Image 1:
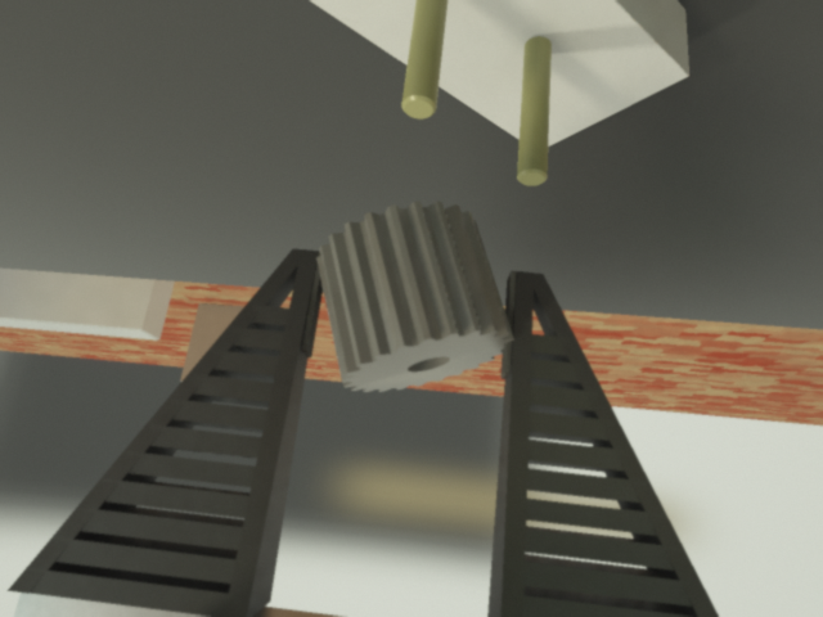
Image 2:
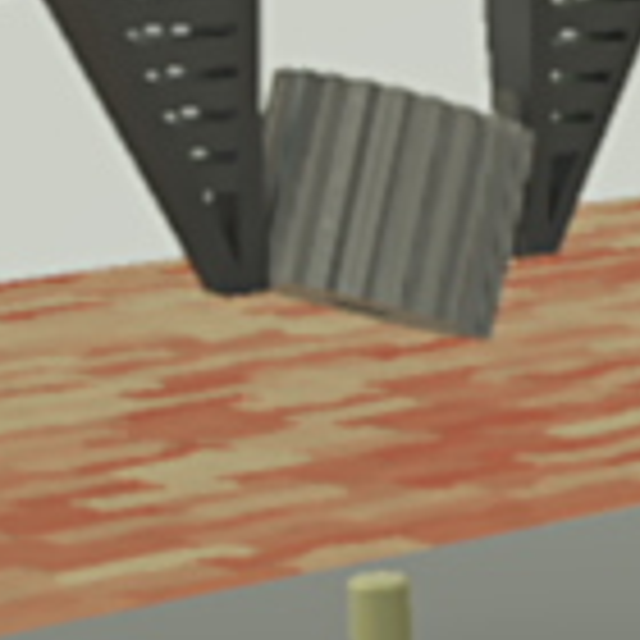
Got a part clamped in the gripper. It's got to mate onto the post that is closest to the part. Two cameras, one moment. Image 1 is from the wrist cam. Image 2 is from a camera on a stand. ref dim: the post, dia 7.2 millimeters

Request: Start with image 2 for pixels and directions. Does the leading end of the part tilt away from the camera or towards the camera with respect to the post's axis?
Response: Towards
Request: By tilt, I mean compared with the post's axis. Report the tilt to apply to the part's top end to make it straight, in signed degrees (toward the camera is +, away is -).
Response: +13°
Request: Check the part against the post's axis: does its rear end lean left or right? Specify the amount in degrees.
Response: Right, 15°
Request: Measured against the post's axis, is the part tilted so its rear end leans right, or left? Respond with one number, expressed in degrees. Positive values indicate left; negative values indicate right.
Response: -15
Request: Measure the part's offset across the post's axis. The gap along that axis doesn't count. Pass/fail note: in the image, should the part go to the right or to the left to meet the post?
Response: To the right
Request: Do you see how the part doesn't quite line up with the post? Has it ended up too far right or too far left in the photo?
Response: It's ended up too far left.
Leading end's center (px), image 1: [397, 247]
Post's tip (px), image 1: [418, 109]
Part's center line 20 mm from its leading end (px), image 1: [423, 345]
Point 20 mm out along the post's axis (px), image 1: [408, 194]
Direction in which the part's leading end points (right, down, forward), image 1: [-0.24, -0.91, 0.34]
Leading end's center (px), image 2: [359, 308]
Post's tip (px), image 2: [378, 578]
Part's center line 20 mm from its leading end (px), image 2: [398, 134]
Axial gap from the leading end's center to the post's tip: 31.5 mm
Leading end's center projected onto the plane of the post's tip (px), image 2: [372, 578]
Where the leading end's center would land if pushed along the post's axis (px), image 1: [415, 108]
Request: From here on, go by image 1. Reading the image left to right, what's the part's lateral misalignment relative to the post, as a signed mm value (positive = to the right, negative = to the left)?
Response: -0.7 mm
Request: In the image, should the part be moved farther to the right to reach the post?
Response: Yes
